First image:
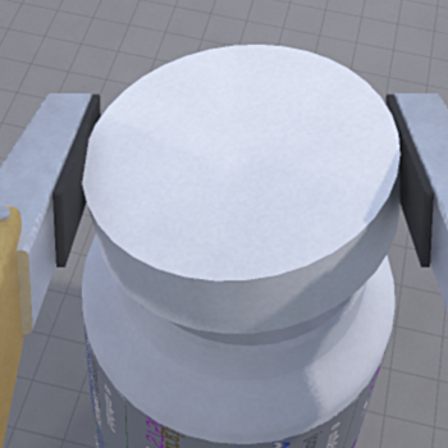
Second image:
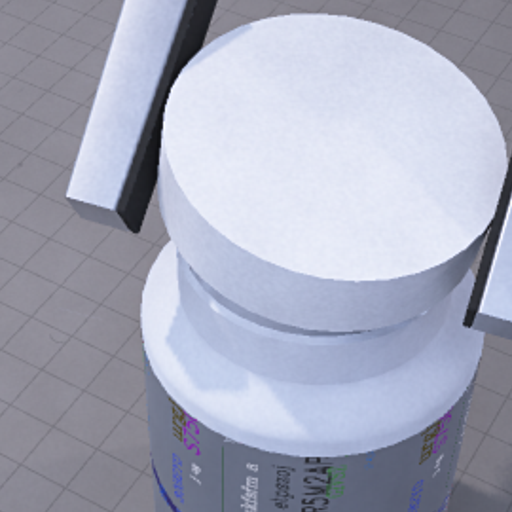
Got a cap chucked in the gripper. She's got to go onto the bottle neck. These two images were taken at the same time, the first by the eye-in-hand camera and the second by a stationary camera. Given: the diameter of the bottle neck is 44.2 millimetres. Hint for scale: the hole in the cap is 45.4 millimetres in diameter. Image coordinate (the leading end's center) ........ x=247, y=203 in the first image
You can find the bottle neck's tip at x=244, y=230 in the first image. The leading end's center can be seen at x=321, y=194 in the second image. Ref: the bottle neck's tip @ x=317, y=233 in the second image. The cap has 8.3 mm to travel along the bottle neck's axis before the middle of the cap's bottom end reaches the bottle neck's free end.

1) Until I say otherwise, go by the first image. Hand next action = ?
Swing the cap's back end 9.4 deg right and 5.2 deg towards the camera, pivoting on its leading end. Then push it straight on.
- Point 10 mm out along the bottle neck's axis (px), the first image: x=248, y=196
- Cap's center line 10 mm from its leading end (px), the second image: x=333, y=151
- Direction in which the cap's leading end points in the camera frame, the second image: [-0.11, 0.55, 0.83]
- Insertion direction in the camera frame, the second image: [0.00, 0.67, 0.74]
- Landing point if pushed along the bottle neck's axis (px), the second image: x=318, y=233
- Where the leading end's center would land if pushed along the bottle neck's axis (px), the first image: x=244, y=231
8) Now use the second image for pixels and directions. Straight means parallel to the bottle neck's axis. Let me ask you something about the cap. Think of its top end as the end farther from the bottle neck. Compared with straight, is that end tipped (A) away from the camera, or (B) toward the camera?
B
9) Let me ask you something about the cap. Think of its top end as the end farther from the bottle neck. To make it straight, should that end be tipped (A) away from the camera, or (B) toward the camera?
A
